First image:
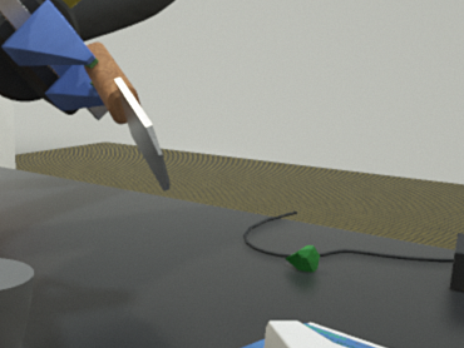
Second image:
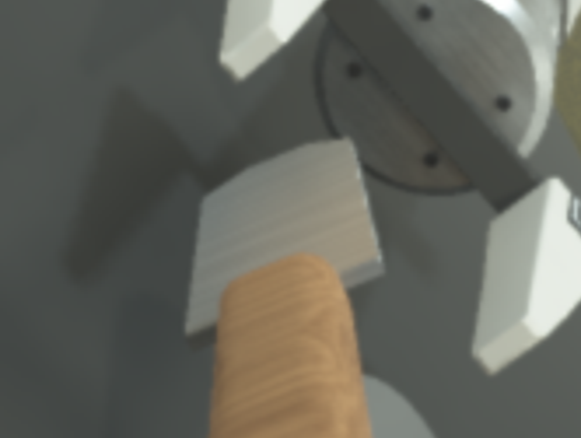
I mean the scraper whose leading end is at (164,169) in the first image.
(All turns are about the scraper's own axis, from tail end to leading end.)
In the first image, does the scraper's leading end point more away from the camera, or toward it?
toward

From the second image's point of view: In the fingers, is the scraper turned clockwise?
no

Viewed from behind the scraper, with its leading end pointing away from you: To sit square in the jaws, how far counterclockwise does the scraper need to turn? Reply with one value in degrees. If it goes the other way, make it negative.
-23

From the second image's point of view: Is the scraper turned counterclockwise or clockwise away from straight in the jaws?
counterclockwise
